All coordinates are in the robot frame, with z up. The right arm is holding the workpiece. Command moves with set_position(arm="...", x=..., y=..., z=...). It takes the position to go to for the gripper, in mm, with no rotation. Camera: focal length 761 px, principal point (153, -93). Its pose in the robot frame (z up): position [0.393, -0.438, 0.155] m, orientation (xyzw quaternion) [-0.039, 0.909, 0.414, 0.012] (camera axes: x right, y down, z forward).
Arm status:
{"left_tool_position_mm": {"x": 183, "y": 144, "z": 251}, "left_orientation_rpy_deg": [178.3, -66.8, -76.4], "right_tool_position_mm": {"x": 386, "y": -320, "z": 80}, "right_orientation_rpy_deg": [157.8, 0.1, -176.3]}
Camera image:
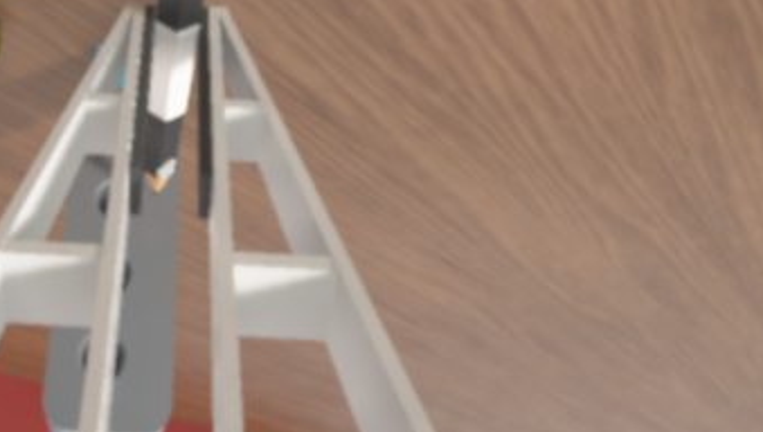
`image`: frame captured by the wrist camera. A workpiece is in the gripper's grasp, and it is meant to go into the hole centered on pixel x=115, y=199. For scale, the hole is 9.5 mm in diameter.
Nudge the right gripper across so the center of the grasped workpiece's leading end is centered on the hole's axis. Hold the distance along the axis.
set_position(arm="right", x=396, y=-320, z=80)

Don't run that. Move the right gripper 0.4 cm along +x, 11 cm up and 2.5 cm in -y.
set_position(arm="right", x=390, y=-345, z=190)
